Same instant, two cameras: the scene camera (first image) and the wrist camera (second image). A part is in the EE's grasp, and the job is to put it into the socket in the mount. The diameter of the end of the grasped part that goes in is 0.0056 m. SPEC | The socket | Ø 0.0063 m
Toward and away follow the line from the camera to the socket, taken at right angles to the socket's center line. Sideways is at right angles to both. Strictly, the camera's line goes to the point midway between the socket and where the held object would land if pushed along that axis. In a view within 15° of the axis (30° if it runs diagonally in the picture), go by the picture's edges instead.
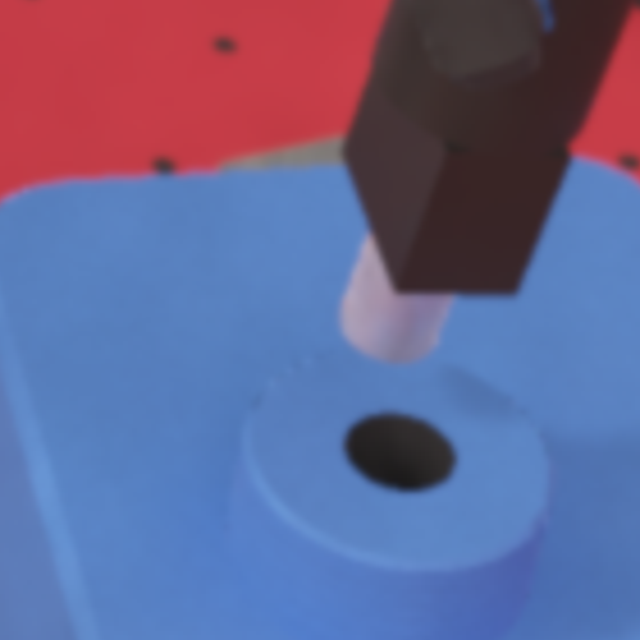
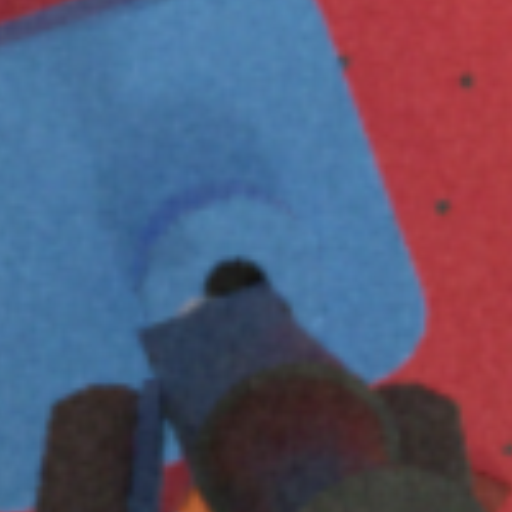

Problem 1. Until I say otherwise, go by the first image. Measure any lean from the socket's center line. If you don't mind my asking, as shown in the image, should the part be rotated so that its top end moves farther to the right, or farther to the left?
Its top end should move 6.7° farther to the left.
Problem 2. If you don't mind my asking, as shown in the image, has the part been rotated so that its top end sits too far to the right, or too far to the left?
Its top end sits 6.7° too far to the right.
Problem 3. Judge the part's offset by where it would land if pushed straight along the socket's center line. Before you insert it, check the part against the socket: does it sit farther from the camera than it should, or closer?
Farther
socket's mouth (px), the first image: (399, 452)
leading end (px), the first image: (386, 330)
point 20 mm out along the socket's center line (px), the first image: (460, 177)
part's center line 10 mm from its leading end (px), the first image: (437, 195)
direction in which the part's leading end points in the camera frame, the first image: [-0.18, 0.76, 0.62]
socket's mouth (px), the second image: (236, 289)
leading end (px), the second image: (203, 327)
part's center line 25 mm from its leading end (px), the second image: (249, 392)
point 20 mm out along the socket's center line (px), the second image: (280, 357)
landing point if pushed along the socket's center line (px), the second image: (195, 310)
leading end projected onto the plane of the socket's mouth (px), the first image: (371, 400)
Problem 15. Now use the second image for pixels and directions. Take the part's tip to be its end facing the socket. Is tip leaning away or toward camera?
away
